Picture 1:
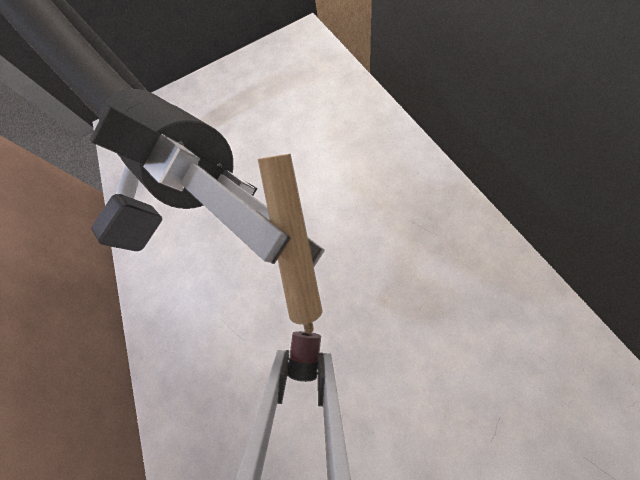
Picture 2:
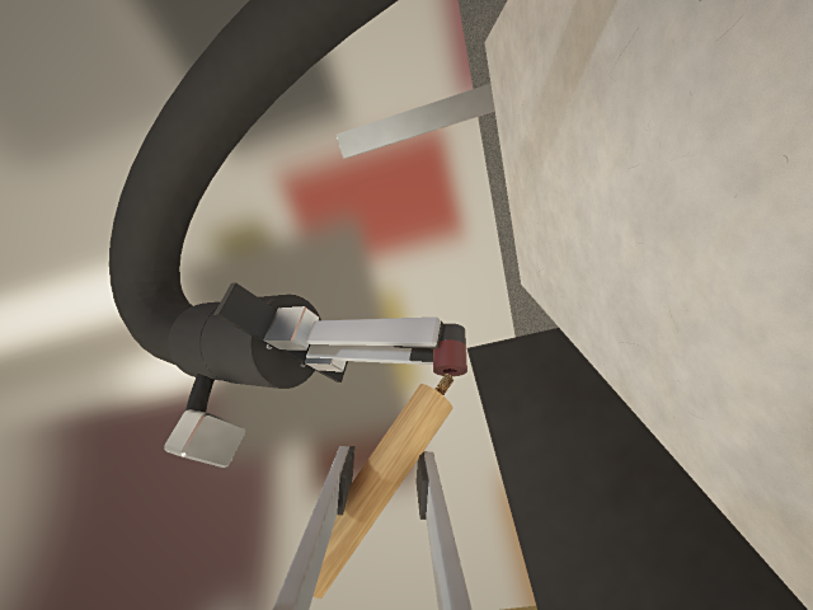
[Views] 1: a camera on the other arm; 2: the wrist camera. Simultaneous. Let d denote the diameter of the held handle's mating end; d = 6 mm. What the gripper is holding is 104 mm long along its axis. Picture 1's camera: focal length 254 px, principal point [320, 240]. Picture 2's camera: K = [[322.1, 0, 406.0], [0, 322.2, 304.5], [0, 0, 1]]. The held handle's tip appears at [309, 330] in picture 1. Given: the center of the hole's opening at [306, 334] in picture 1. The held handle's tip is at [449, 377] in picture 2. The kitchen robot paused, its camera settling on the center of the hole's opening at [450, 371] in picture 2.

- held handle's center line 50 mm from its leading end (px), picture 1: [294, 257]
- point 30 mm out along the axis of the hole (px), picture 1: [312, 285]
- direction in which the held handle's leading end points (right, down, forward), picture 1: [0.15, 0.92, 0.36]
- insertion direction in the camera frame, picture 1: [-0.11, 0.98, -0.16]
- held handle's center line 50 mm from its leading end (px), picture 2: [391, 461]
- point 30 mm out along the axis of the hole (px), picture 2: [451, 431]
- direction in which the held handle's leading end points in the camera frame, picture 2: [0.60, -0.69, 0.42]
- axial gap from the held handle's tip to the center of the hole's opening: 2.9 mm
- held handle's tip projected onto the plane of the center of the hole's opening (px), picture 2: [449, 372]
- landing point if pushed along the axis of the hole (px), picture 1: [308, 334]

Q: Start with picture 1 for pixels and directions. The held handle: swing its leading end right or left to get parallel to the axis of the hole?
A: left

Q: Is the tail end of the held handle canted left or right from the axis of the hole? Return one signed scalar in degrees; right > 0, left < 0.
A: -15

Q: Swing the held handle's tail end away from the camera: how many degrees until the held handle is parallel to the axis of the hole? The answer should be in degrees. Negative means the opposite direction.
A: 31

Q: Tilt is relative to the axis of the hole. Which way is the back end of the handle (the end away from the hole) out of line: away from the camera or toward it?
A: Toward it

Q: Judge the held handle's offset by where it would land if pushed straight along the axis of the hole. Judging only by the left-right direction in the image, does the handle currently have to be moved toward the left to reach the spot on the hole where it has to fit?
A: Yes

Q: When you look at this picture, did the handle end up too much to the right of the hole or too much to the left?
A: right

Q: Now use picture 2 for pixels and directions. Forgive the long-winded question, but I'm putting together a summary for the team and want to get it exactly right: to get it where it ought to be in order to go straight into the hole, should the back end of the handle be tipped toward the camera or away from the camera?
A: Away

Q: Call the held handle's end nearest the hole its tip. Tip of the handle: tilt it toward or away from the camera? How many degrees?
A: Toward, 6°
